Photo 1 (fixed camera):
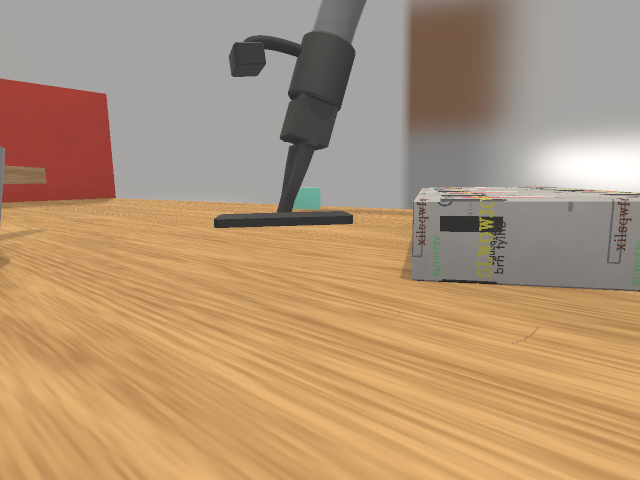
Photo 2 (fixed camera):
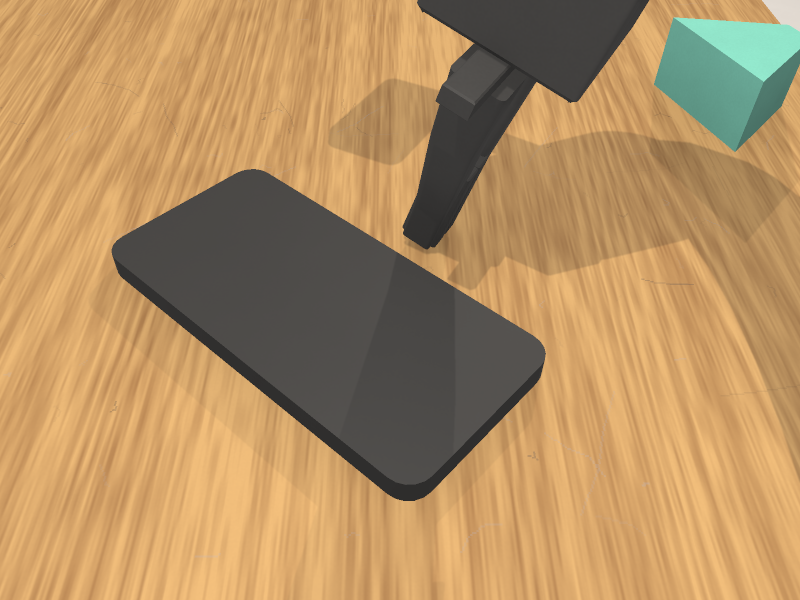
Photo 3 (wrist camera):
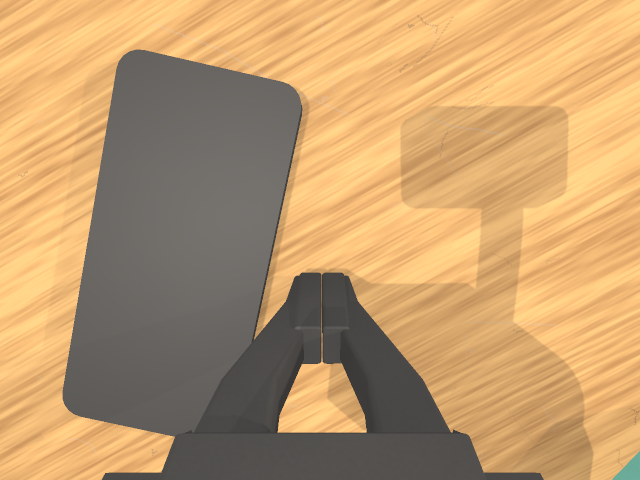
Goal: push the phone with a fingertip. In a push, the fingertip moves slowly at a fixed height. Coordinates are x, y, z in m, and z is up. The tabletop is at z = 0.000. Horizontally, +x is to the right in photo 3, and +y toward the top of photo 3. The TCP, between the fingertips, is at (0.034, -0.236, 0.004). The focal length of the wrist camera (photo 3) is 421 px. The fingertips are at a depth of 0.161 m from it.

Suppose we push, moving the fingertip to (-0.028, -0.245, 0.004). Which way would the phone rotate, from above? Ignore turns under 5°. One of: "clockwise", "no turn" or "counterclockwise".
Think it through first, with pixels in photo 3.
The push goes from (321, 288) to (161, 311).
In photo 3, it goes mostly left.
The center of mass is at (181, 254).
The push's line passes below the center of mass.
Pushing left, below the center of mass, turns it clockwise.
Answer: clockwise
